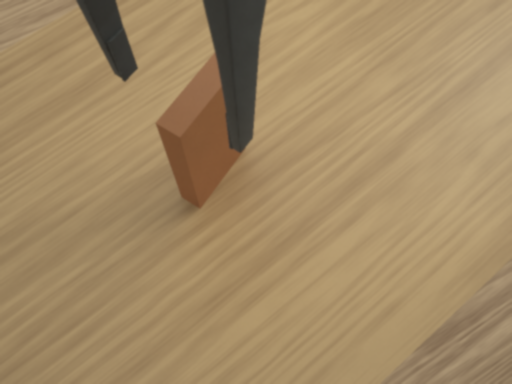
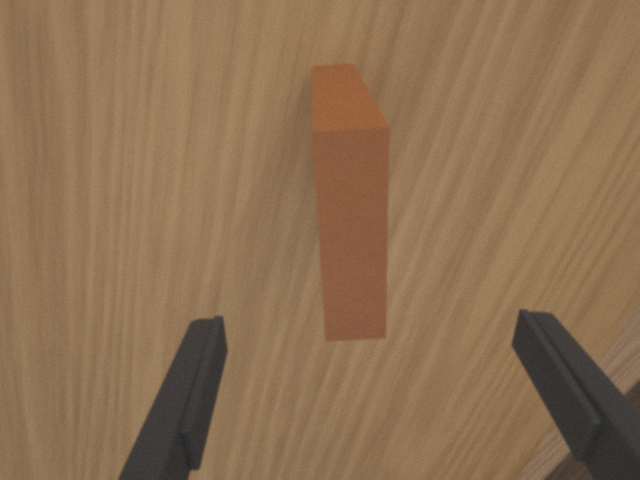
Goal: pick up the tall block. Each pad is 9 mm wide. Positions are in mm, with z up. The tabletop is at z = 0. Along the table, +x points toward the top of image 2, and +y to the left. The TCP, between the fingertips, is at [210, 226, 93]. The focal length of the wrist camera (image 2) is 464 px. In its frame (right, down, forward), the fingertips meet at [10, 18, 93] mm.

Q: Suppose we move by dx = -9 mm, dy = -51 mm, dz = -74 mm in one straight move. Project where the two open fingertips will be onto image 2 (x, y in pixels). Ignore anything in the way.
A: [409, 217] and [573, 213]

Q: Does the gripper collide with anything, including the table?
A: Yes.
